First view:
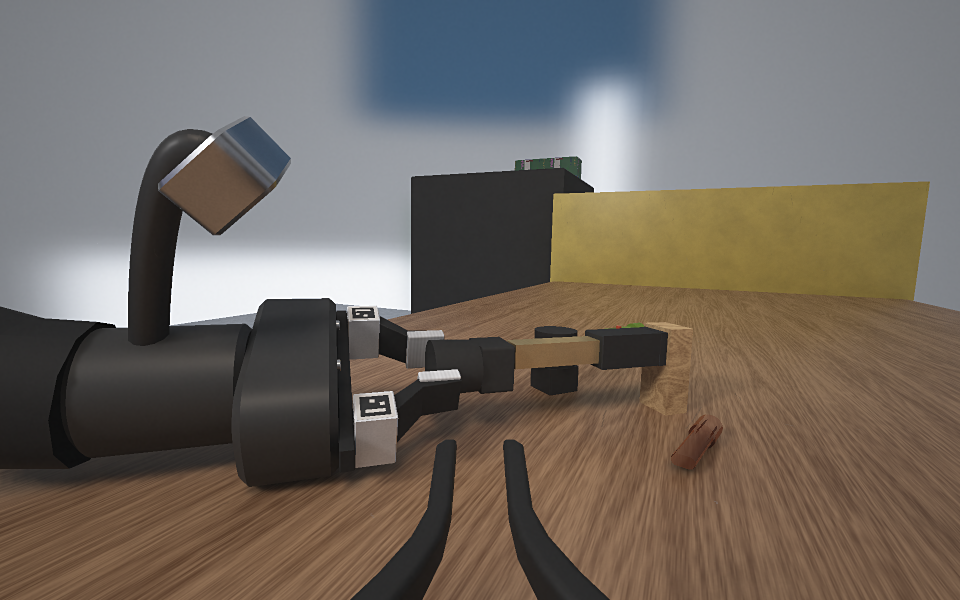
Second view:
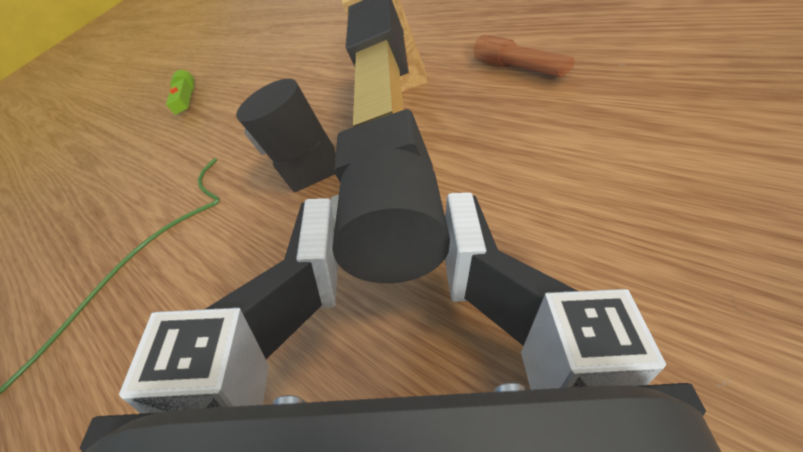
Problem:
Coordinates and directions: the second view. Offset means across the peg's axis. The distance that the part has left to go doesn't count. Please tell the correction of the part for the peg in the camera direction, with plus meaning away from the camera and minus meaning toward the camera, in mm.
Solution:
-4 mm
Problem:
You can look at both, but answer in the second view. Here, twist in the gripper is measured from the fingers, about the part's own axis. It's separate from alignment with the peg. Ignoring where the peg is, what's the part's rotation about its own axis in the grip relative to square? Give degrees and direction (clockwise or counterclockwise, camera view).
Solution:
19° counterclockwise
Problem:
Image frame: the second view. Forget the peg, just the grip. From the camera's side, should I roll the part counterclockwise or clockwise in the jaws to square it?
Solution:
clockwise
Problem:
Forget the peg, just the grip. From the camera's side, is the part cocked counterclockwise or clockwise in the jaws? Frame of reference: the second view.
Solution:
counterclockwise
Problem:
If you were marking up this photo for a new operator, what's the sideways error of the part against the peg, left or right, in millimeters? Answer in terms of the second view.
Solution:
Right, 2 mm
